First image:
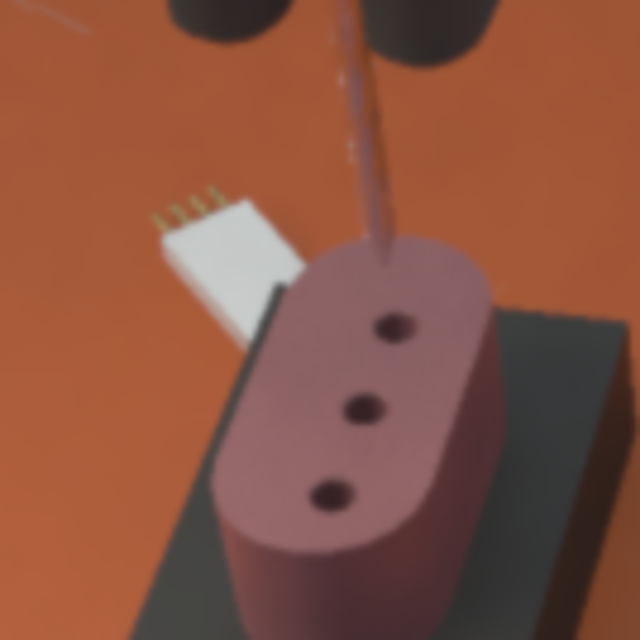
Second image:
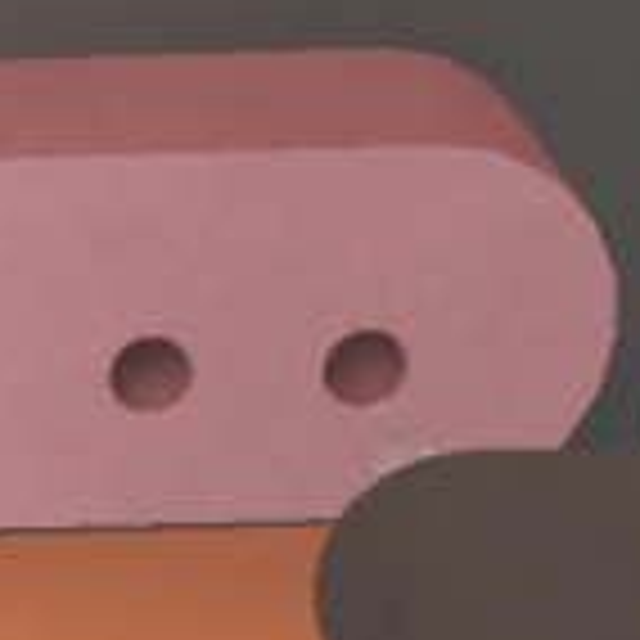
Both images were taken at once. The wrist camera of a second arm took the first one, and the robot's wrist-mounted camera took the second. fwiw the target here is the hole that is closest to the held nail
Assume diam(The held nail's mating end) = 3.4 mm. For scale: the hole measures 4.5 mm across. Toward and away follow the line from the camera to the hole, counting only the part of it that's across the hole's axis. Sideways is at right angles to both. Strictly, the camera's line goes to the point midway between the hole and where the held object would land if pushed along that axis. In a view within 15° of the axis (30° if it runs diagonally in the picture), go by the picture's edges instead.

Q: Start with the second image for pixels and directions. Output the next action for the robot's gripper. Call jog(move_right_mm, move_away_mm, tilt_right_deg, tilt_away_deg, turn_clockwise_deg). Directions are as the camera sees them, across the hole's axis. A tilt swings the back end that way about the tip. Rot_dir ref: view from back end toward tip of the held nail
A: jog(0.2, 0.1, 0, 0, 0)
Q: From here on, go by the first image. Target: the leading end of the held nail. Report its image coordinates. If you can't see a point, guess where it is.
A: [385, 266]
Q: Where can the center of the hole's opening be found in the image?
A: [396, 326]
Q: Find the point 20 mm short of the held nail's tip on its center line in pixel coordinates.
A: [362, 108]
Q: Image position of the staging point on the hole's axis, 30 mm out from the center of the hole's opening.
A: [360, 94]
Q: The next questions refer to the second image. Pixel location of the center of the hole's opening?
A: [365, 370]
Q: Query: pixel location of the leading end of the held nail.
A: [388, 433]
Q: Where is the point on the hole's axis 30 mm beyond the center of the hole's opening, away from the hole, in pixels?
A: [478, 629]
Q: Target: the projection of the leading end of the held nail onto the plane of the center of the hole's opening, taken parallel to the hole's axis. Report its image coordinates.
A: [361, 370]
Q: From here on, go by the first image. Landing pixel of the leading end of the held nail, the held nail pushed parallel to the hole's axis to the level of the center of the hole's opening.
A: [395, 328]
